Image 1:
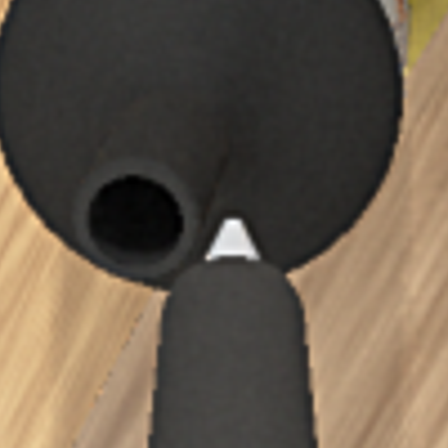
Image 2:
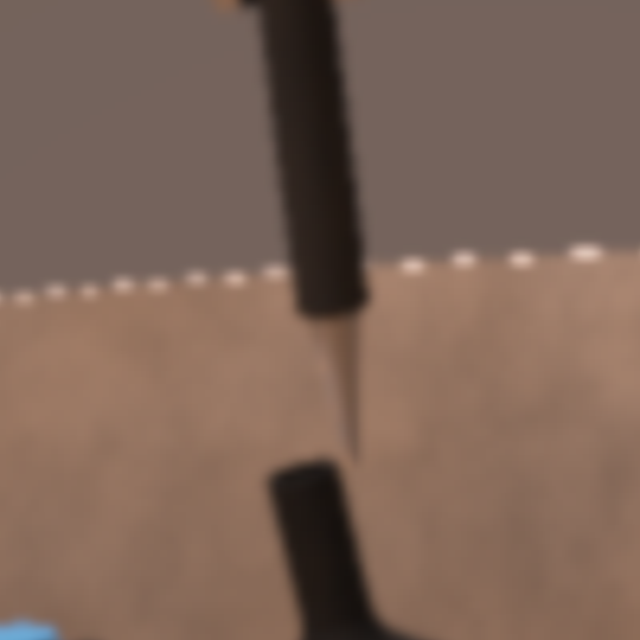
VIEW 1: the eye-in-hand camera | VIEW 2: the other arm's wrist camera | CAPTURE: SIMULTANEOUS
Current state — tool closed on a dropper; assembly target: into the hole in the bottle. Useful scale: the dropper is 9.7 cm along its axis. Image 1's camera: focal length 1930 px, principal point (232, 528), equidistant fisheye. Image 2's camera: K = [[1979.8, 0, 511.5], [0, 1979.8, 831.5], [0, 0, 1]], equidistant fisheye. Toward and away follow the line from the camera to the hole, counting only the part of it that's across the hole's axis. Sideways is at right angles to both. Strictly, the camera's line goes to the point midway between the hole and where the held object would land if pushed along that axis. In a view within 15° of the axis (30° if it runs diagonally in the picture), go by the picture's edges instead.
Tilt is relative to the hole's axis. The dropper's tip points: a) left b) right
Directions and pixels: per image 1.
a
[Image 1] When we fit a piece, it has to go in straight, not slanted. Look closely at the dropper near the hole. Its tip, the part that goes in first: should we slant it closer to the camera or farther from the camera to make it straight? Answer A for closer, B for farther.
A
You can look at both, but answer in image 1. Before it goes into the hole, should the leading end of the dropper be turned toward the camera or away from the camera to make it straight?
toward
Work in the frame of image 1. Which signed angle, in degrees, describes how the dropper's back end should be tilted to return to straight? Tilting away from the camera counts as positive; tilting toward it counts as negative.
+3°
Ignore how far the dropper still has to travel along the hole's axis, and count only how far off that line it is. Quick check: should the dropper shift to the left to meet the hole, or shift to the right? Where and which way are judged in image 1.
It should shift to the left.
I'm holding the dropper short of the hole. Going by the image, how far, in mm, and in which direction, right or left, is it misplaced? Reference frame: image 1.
9 mm, right
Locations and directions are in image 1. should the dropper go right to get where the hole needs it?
no
